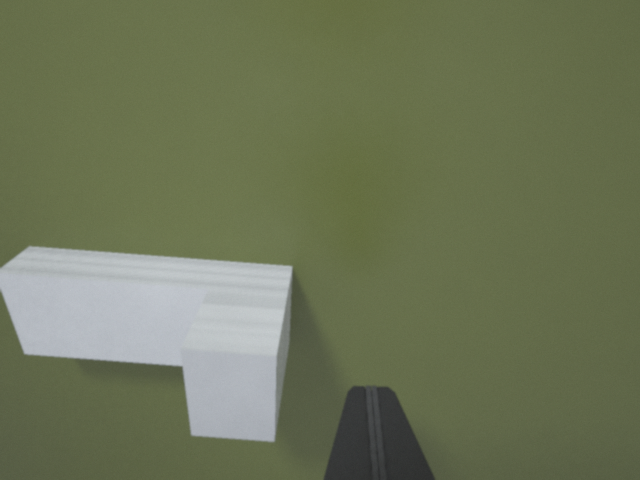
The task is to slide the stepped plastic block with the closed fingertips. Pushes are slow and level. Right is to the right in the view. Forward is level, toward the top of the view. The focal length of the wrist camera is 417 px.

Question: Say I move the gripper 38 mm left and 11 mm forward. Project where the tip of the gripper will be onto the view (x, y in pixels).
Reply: [217, 356]

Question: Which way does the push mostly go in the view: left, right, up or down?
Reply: left

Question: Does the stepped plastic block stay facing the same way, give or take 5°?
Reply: No

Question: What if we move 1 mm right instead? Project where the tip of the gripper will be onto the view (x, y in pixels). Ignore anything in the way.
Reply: [375, 391]

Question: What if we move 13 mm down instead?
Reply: [367, 355]

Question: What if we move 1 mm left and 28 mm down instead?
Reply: [359, 319]

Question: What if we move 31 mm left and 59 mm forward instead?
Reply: [221, 166]
